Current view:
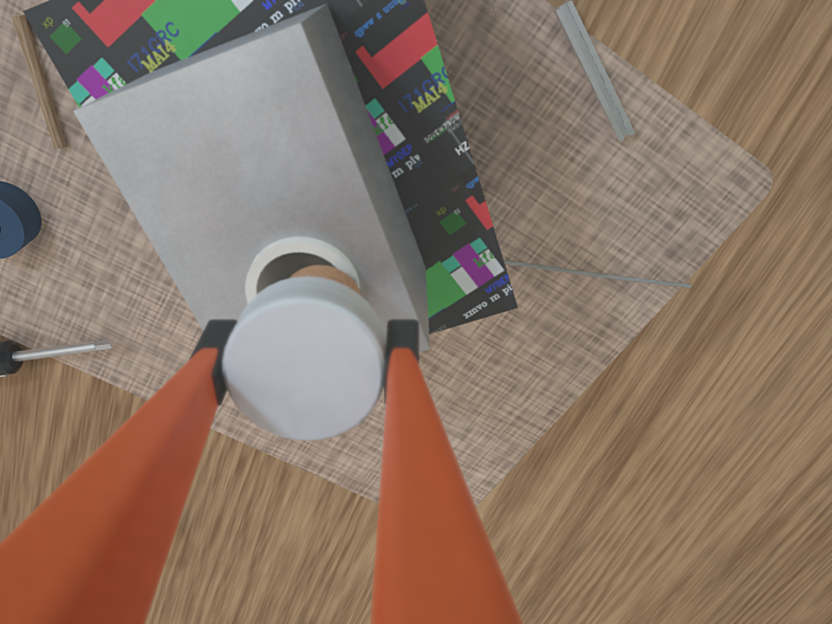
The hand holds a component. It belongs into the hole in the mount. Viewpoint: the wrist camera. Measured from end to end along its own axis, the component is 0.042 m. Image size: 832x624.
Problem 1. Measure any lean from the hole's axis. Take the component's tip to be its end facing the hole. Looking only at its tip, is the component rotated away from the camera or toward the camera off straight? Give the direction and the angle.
Away from the camera, 6.9°
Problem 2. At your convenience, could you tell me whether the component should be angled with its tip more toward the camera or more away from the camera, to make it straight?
Toward
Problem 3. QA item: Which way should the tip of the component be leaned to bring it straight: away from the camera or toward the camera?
The tip should be leaned 6.9° toward the camera.
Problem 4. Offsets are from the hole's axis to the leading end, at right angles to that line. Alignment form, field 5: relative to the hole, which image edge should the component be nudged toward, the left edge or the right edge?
Left edge
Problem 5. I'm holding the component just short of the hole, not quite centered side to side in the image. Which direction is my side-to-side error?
Rightward.
